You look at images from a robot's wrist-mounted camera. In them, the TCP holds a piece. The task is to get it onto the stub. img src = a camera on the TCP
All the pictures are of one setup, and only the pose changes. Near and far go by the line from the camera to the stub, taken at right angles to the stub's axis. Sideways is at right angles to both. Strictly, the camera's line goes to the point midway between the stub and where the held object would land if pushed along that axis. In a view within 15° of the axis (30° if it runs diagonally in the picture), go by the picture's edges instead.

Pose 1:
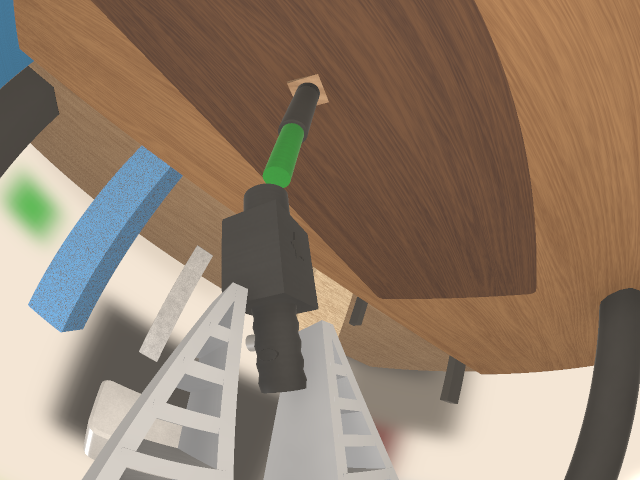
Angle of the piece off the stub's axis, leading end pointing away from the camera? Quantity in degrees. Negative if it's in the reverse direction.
-5

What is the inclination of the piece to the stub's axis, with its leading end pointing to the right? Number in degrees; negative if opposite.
-17
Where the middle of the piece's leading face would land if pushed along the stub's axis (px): (274, 173)

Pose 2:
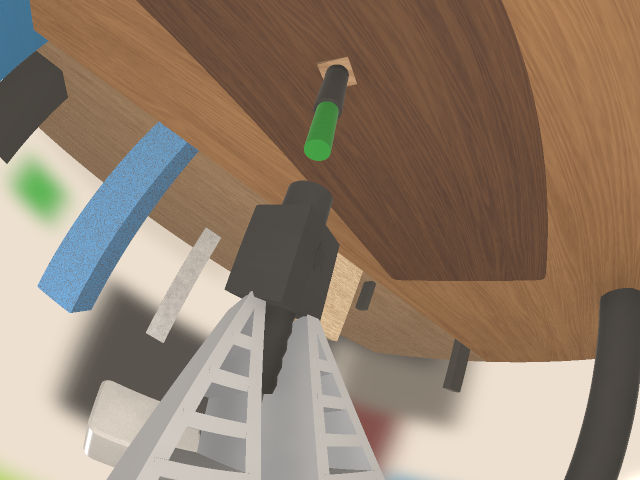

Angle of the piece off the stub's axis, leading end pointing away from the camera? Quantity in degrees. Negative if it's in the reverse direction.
-11

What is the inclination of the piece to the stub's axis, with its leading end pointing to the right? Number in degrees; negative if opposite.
4
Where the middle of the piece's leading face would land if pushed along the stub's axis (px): (321, 146)

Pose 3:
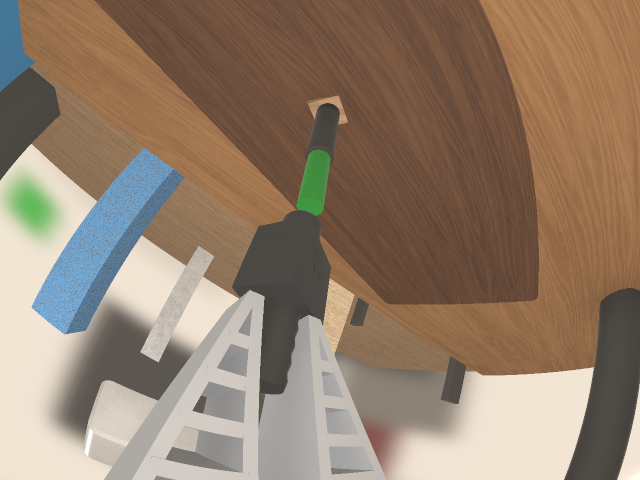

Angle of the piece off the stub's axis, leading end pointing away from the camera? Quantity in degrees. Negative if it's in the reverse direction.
10

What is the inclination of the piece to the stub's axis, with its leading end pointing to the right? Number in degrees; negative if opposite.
3
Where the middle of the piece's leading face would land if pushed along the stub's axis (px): (305, 206)

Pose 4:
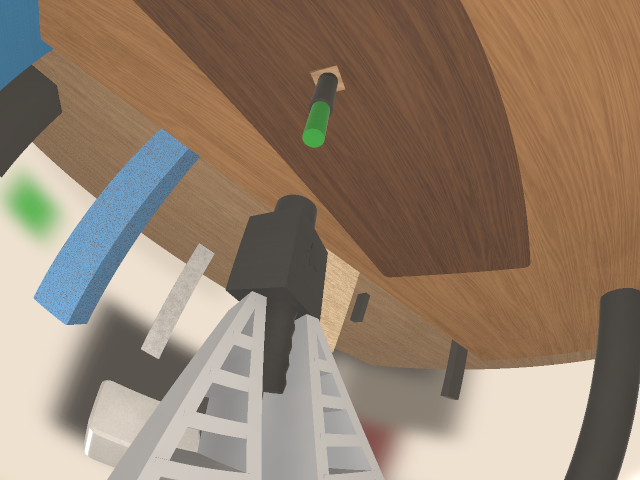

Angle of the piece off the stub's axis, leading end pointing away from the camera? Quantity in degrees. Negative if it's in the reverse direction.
0

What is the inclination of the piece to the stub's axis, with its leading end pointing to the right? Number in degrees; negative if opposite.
0
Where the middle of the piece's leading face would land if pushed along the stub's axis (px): (313, 138)

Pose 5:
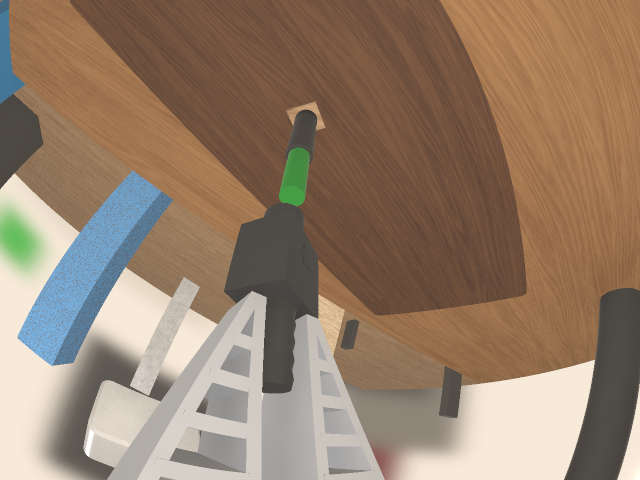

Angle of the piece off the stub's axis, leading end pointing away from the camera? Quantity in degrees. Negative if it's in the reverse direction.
2

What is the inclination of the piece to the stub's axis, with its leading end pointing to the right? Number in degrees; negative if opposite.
-2
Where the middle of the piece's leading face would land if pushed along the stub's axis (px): (288, 194)

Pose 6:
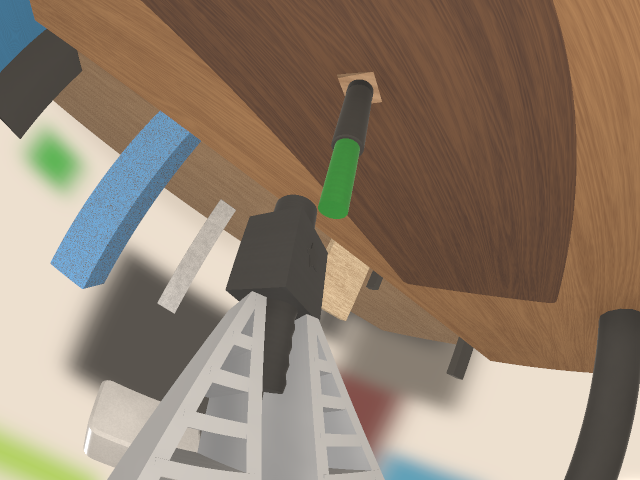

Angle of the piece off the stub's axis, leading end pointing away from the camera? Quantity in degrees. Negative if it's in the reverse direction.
10

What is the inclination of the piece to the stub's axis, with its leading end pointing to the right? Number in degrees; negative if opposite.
-4
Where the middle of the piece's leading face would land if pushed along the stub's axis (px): (297, 205)

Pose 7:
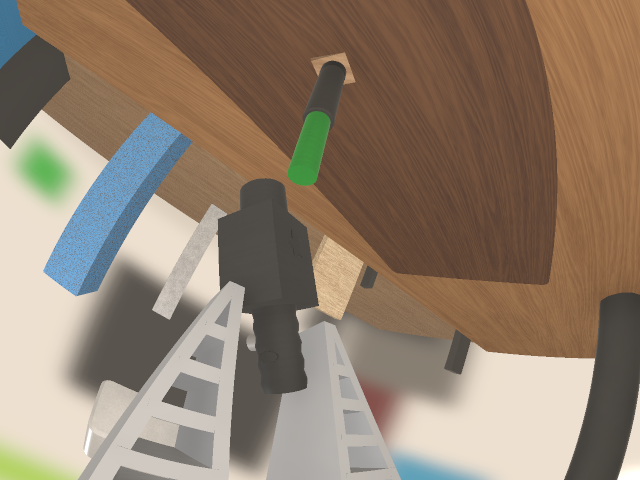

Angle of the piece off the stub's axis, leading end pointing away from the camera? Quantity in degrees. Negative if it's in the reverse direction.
-2

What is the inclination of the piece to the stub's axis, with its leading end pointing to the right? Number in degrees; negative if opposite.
-20
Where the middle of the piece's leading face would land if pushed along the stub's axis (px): (272, 165)

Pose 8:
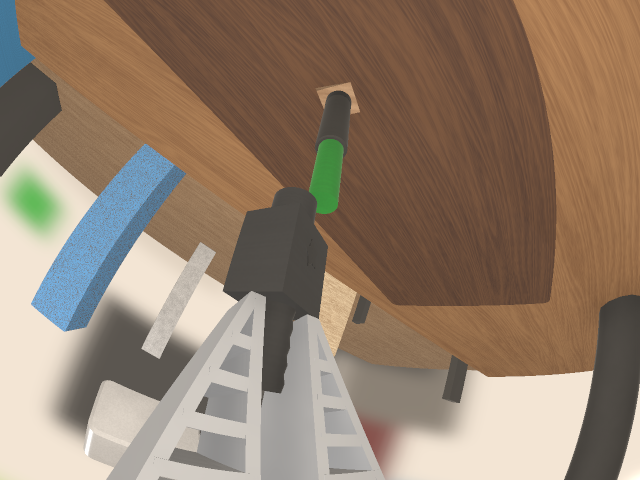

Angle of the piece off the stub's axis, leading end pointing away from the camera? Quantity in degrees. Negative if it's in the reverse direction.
-5
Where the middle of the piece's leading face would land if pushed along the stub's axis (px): (296, 199)
